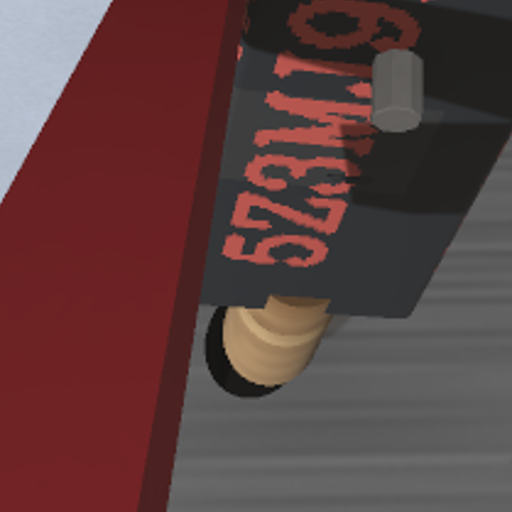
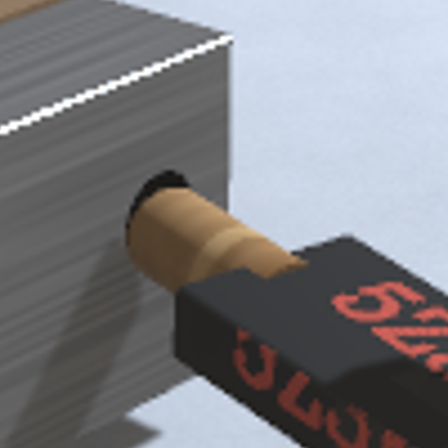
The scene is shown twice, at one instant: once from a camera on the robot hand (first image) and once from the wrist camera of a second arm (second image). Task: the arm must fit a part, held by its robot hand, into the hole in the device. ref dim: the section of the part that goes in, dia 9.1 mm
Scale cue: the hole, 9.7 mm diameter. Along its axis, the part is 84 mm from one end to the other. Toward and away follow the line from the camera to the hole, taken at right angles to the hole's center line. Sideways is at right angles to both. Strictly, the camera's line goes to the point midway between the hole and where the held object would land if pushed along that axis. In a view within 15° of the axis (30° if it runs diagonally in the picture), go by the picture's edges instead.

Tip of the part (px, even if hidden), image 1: x=271, y=330
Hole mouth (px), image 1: x=256, y=337
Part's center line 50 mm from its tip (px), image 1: x=381, y=51
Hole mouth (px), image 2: x=159, y=219
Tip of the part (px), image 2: x=164, y=230
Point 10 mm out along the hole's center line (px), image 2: x=238, y=248
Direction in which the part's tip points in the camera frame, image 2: [-0.51, -0.46, 0.73]
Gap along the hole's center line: 2 mm
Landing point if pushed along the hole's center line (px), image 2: x=148, y=224
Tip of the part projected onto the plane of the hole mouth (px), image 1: x=273, y=337
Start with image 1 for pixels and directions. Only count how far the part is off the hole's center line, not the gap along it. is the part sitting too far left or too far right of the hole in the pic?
too far right
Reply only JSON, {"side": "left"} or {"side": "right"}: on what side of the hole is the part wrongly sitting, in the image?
{"side": "right"}
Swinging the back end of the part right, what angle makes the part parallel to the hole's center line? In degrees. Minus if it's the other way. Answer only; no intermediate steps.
-13
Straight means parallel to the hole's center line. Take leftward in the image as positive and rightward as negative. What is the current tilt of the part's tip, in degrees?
13°
